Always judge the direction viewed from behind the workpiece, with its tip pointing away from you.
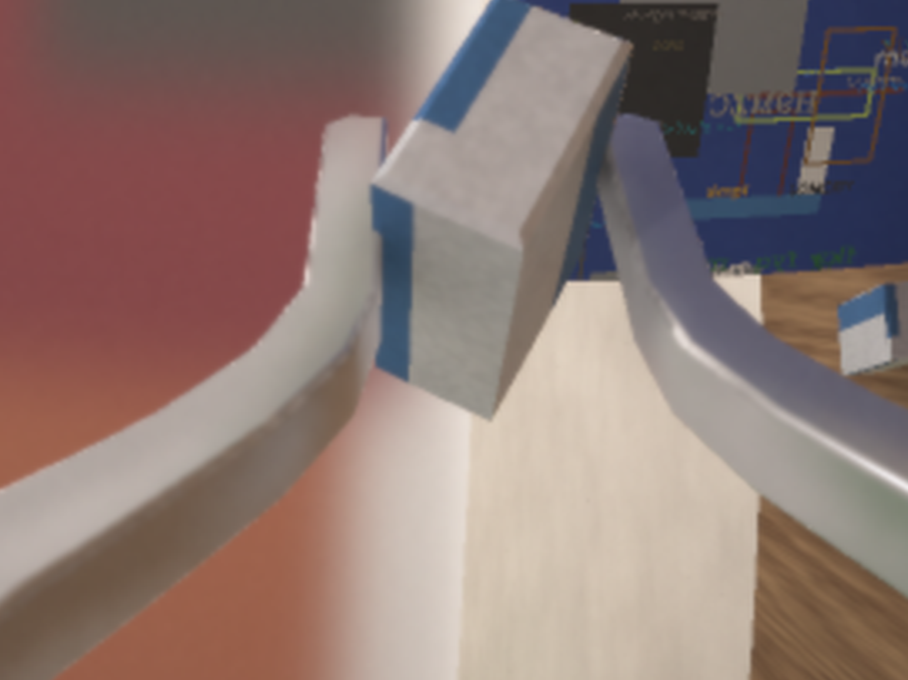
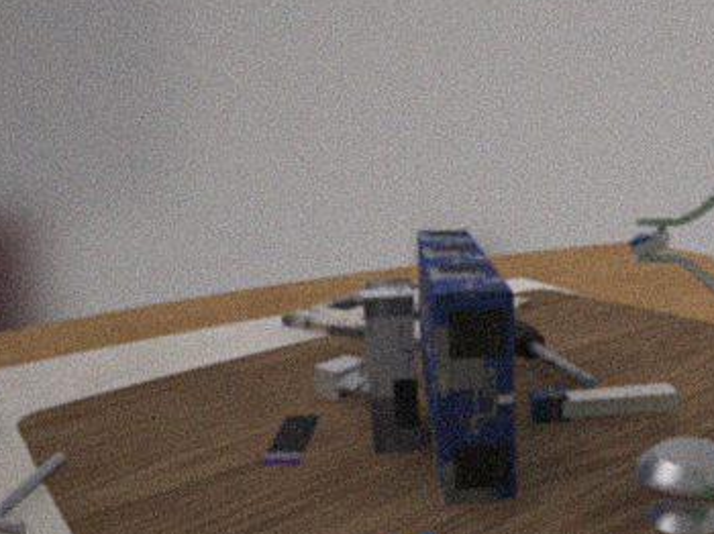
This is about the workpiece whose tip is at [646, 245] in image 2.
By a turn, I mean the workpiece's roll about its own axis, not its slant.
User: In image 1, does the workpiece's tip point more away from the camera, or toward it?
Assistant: Away
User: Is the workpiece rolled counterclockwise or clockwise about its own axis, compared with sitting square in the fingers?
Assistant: Clockwise
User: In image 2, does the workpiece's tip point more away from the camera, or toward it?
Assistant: Toward
